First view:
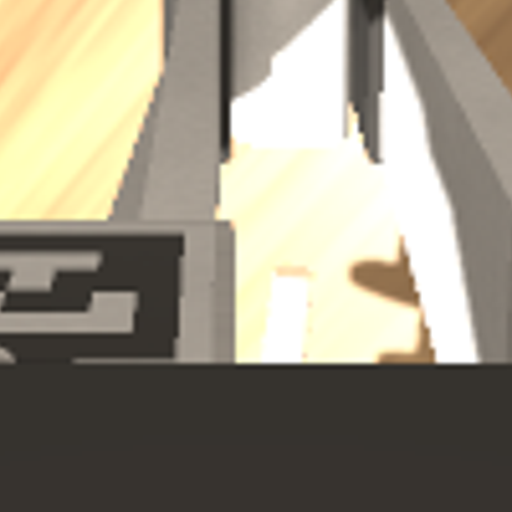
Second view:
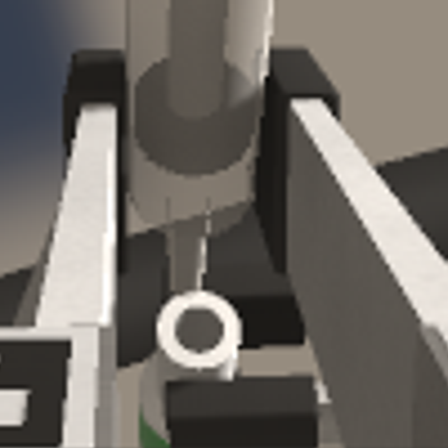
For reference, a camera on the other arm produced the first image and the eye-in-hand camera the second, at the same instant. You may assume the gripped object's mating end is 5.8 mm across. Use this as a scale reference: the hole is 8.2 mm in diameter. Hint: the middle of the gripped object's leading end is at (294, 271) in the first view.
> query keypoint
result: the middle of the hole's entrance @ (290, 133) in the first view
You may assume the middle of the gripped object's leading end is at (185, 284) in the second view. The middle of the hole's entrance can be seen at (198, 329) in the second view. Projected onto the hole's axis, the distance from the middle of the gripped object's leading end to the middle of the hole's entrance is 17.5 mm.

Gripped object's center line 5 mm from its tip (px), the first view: (289, 312)
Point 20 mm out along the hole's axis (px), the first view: (289, 301)
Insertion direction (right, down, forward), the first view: [0.00, -0.99, -0.13]
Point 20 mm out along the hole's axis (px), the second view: (204, 273)
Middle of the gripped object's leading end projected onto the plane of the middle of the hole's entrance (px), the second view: (181, 333)
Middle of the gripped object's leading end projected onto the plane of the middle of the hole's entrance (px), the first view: (295, 126)

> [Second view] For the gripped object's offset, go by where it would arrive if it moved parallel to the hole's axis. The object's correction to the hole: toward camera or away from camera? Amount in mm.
Away from camera, 1.0 mm.

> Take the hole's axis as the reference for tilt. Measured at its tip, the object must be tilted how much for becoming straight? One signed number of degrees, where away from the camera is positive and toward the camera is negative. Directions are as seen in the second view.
+6°

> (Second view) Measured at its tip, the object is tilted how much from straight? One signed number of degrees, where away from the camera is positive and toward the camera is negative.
-6°

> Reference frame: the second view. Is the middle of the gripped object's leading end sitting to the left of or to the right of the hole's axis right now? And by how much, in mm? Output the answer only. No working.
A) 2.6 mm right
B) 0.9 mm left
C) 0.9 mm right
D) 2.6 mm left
D

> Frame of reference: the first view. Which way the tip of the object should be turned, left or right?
It should be turned to the left.

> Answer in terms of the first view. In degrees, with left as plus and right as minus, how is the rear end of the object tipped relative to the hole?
+6°
